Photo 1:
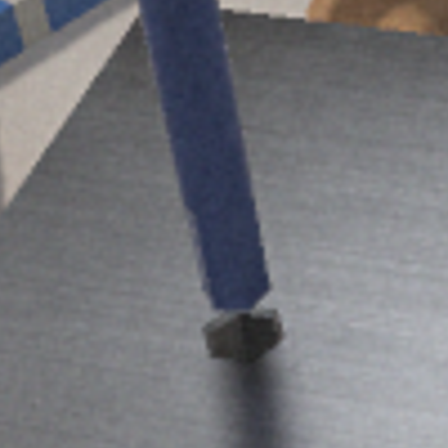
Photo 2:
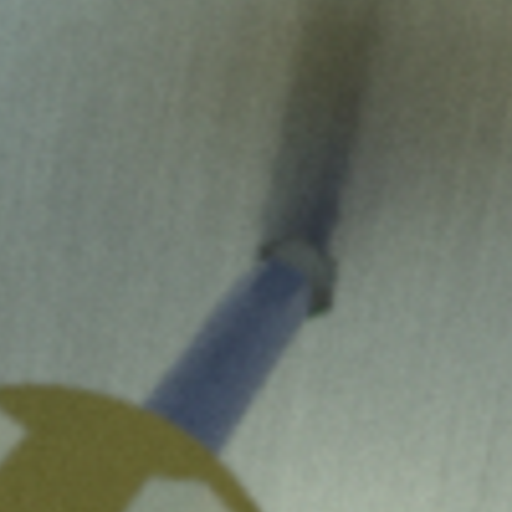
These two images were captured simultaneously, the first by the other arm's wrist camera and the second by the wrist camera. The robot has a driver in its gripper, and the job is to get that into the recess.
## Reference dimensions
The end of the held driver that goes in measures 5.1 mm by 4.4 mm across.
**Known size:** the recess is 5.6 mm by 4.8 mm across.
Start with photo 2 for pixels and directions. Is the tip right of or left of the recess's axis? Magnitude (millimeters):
Left, 1 mm
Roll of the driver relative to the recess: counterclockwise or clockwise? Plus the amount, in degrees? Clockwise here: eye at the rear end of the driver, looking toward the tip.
Counterclockwise, 12°
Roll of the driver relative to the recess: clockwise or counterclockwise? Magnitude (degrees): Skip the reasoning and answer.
Counterclockwise, 12°
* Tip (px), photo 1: (237, 293)
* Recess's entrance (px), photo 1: (243, 333)
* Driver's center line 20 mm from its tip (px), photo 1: (194, 79)
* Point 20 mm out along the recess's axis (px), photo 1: (201, 127)
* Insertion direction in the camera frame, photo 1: [0.04, 0.75, 0.66]
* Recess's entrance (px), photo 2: (292, 280)
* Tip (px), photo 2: (275, 293)
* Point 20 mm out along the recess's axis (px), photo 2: (241, 358)
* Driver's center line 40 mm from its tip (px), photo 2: (148, 476)
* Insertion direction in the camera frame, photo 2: [-0.02, -0.17, 0.99]
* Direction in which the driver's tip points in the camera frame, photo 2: [-0.01, -0.17, 0.99]
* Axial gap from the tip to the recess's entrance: 4 mm
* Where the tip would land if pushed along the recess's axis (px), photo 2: (283, 280)
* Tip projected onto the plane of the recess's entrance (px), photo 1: (244, 328)
